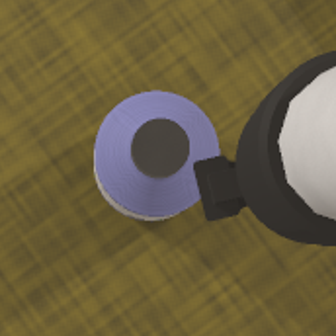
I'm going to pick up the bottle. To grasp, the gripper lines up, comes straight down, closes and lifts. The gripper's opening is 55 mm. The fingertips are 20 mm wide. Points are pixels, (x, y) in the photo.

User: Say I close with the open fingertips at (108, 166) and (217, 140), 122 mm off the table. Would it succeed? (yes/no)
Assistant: yes
